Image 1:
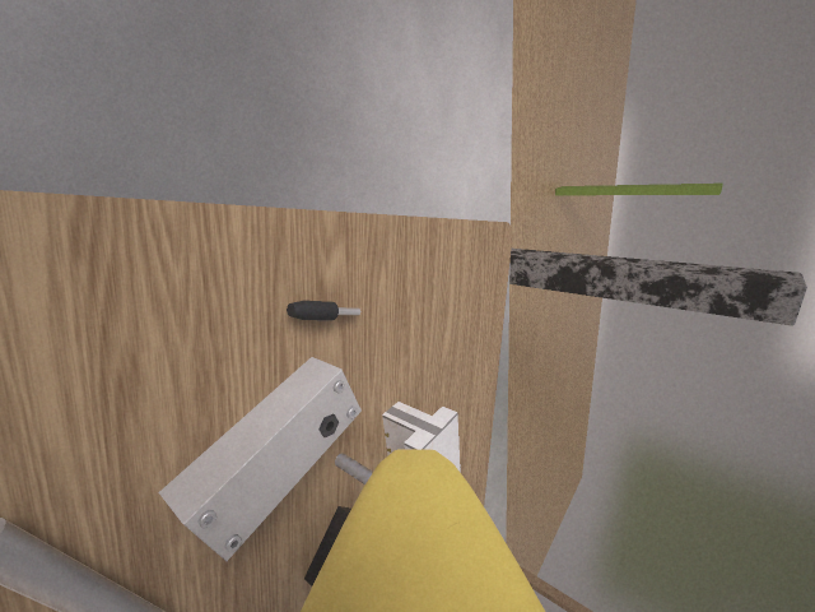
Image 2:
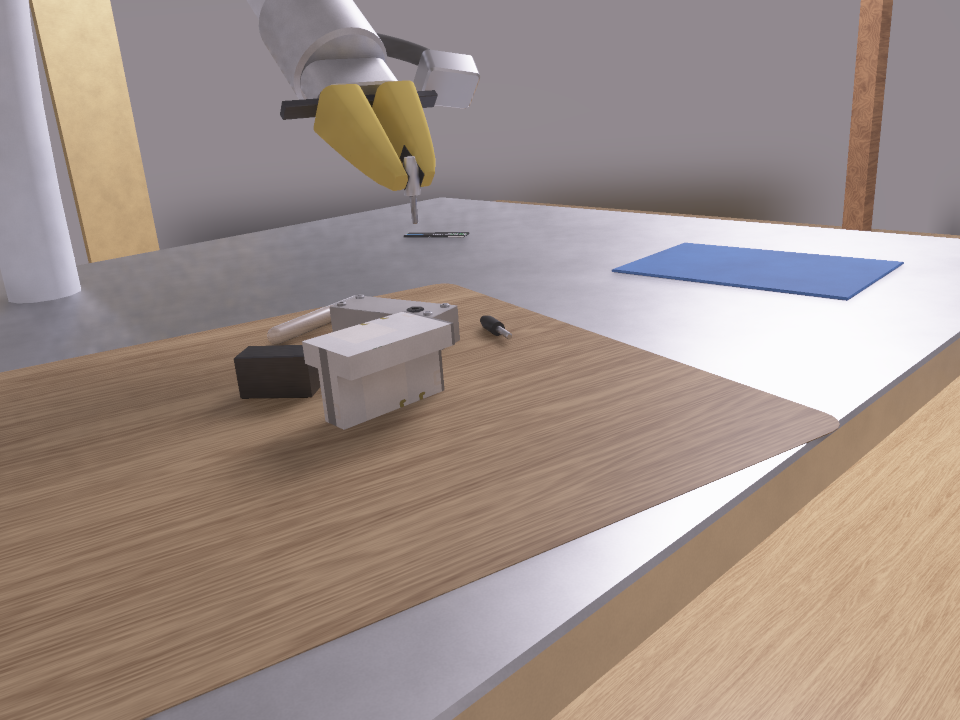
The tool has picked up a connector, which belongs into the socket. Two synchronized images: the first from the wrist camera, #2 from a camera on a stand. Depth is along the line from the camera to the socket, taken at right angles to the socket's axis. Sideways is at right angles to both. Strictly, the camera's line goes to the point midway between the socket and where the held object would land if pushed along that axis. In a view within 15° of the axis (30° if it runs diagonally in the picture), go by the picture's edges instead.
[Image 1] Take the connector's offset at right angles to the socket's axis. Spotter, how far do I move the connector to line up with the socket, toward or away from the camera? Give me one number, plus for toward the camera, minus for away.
-38.8 mm
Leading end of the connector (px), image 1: [338, 458]
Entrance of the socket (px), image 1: [330, 426]
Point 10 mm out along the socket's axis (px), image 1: [344, 434]
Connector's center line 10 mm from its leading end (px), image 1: [362, 473]
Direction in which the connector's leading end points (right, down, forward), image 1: [-0.77, -0.17, 0.61]
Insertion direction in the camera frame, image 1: [-0.77, -0.17, 0.61]
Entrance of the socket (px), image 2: [415, 308]
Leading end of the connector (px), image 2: [415, 223]
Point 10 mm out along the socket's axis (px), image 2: [413, 292]
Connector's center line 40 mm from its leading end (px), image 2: [409, 158]
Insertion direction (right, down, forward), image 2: [0.07, 0.94, 0.32]
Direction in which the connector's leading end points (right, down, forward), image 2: [0.07, 0.94, 0.32]
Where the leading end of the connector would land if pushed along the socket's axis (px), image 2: [421, 292]
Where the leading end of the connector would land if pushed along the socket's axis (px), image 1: [259, 408]
